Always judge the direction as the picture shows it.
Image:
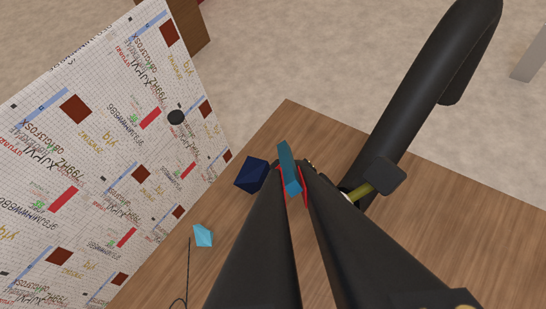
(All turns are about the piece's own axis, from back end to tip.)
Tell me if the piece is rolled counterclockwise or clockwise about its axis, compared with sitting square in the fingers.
counterclockwise
